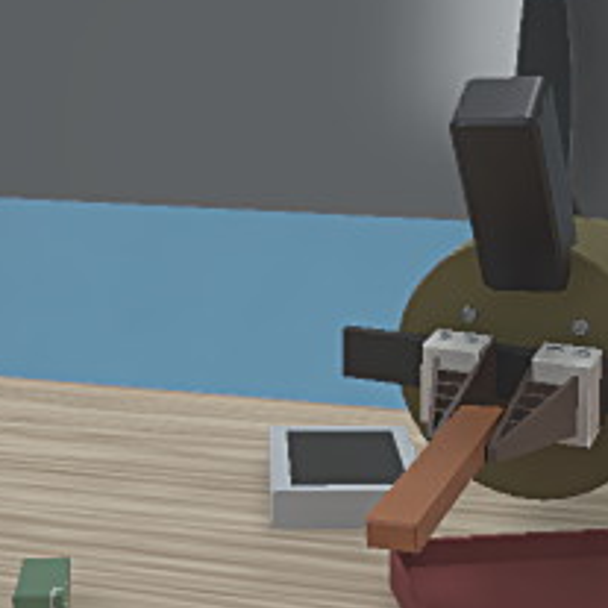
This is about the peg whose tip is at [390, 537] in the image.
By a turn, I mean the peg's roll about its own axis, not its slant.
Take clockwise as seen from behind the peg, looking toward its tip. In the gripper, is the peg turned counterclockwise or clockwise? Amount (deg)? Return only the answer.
Clockwise, 4°

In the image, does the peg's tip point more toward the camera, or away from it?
Toward

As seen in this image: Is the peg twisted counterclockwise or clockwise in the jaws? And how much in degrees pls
Counterclockwise, 4°
